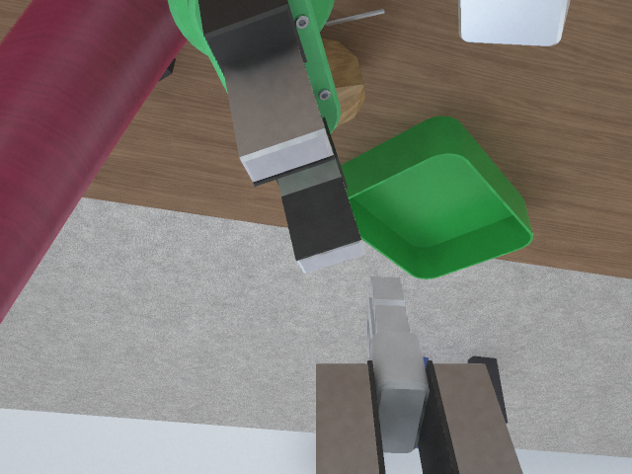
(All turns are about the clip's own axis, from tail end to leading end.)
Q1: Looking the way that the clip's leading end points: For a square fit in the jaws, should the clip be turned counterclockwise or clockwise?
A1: Counterclockwise

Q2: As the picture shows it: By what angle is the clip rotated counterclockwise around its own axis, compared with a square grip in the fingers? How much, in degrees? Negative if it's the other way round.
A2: -2
